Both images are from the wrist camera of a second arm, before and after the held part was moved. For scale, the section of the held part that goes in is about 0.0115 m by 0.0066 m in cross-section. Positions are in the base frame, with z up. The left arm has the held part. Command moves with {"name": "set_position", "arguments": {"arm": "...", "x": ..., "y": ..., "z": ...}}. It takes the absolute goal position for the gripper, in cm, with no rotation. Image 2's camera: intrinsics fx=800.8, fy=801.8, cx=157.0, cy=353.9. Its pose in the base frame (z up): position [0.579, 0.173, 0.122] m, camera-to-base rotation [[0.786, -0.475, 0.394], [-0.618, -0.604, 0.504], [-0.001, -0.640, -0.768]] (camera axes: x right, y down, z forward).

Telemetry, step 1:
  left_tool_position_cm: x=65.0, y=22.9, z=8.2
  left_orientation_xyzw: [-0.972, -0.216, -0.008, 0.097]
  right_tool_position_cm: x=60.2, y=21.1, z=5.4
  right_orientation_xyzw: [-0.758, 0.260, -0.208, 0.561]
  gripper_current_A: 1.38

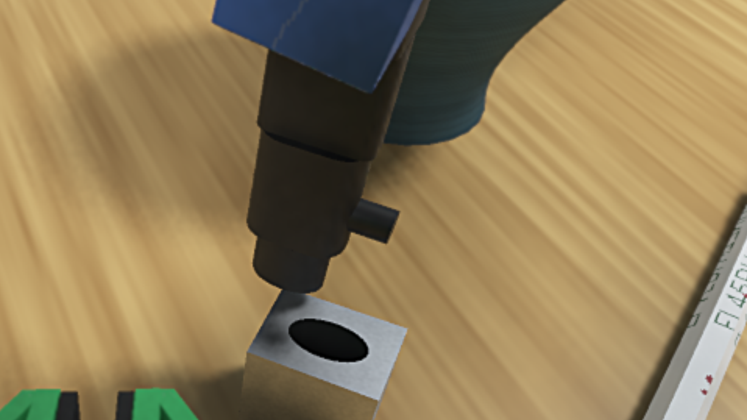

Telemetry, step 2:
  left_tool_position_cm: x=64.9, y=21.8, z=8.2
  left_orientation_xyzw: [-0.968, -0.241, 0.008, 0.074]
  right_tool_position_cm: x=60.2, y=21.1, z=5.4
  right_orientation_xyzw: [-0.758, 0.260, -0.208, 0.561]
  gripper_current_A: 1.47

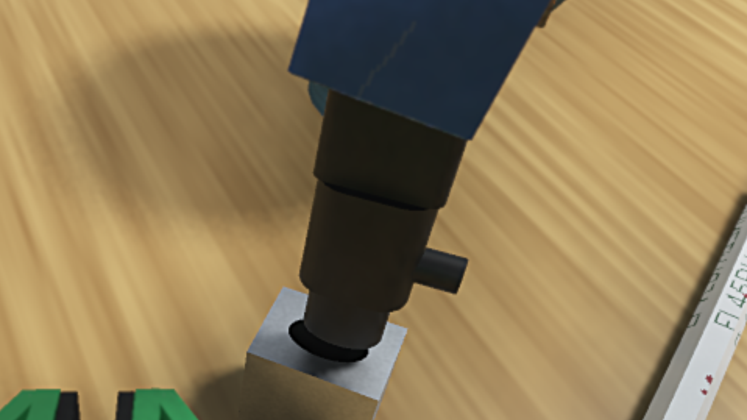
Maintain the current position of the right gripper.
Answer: {"name": "set_position", "arguments": {"arm": "right", "x": 60.2, "y": 21.1, "z": 5.4}}
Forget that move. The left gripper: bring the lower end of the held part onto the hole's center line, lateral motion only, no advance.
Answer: {"name": "set_position", "arguments": {"arm": "left", "x": 64.8, "y": 21.9, "z": 8.2}}
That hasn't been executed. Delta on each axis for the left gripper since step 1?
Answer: x=-0.1, y=-1.1, z=0.0
